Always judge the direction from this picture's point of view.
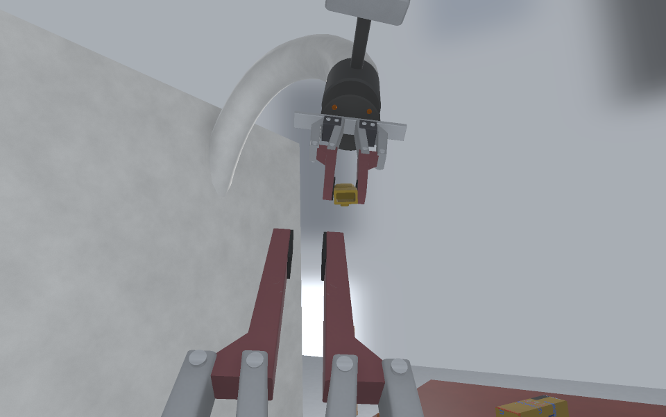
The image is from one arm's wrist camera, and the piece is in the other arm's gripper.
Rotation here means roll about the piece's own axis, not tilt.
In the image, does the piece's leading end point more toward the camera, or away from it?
Toward
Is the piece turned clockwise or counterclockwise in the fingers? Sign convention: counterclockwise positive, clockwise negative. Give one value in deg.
8
